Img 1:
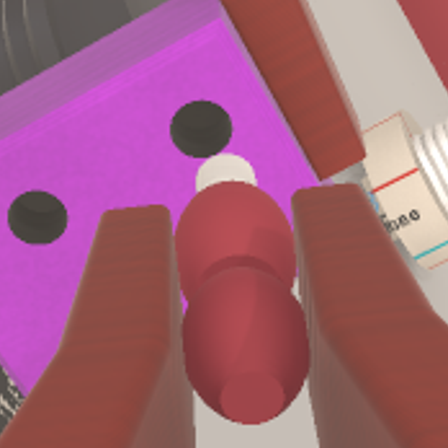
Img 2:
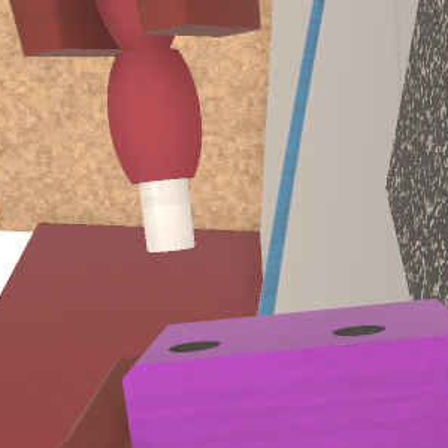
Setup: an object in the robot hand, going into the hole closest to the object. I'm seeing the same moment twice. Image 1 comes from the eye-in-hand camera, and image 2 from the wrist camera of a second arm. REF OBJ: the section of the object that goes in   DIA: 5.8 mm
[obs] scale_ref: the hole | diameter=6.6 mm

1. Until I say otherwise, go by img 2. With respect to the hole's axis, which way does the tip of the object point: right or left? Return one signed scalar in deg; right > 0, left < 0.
0

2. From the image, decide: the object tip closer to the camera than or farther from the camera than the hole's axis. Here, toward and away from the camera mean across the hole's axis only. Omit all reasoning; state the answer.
Farther
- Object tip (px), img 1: [225, 179]
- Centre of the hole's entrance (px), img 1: [201, 129]
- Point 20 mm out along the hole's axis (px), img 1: [209, 214]
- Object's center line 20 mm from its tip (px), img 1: [237, 280]
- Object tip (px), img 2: [171, 249]
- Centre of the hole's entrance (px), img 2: [194, 346]
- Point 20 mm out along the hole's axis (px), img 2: [173, 180]
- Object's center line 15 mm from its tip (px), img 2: [155, 120]
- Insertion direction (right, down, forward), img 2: [0.10, 0.97, 0.24]
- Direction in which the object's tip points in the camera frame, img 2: [0.10, 0.97, 0.23]
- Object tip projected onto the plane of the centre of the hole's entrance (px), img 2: [183, 345]
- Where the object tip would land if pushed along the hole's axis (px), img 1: [219, 131]

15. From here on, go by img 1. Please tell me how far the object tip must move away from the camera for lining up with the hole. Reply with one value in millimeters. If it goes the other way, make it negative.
-1

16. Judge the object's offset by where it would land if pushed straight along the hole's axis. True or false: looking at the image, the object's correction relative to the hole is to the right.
False

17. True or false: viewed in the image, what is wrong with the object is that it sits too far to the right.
True
